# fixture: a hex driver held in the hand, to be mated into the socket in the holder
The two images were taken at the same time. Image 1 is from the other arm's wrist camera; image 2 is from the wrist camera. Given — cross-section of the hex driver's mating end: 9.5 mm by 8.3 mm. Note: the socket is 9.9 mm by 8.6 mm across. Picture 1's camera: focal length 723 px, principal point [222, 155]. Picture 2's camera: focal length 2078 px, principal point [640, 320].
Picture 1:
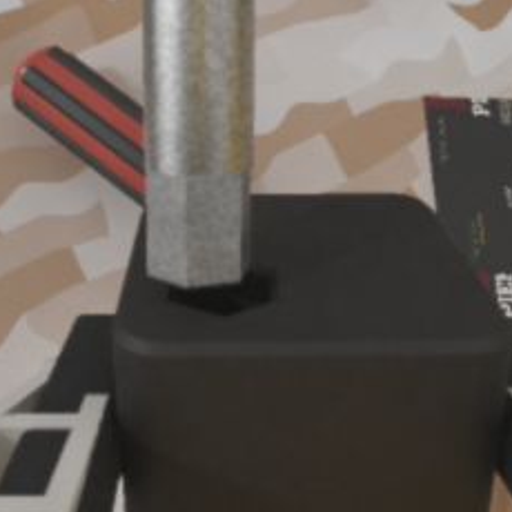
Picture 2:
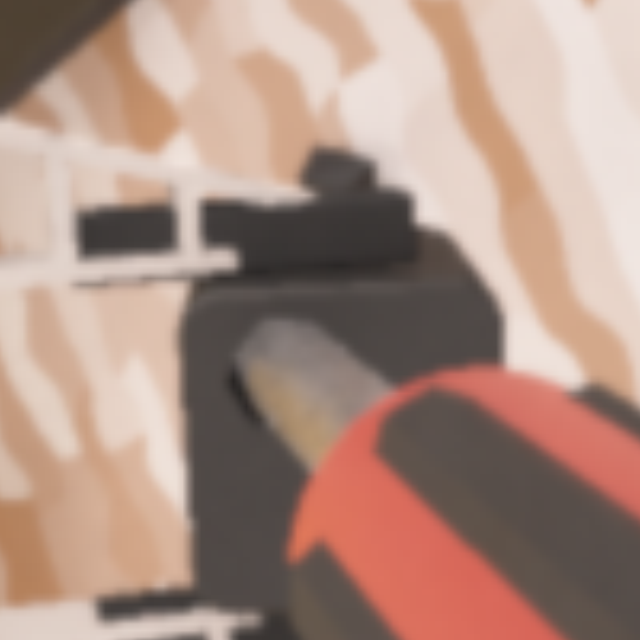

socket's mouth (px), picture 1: [223, 283]
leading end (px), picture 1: [199, 275]
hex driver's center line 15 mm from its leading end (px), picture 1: [199, 108]
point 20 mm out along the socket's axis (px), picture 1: [221, 64]
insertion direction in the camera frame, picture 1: [0.01, 0.95, 0.32]
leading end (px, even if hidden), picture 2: [281, 361]
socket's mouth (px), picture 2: [282, 380]
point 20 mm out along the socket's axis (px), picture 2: [283, 422]
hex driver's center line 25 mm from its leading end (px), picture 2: [332, 410]
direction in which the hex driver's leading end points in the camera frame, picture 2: [-0.34, -0.15, 0.93]
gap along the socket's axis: 1 mm
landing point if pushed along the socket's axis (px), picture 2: [281, 359]
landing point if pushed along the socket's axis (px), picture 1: [200, 283]
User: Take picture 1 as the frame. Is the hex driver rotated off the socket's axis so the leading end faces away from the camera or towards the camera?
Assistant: towards
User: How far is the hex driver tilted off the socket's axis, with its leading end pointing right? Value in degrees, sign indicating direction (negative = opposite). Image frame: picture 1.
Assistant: -1
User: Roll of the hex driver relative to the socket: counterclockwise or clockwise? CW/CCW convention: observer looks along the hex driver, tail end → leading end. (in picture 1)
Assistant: clockwise
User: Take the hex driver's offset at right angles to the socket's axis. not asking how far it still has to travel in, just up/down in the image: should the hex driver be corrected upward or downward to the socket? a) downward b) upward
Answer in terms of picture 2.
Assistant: a
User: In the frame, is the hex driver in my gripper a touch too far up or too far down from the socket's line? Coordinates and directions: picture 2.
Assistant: up
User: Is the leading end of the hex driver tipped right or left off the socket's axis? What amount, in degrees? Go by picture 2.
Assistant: 10° left
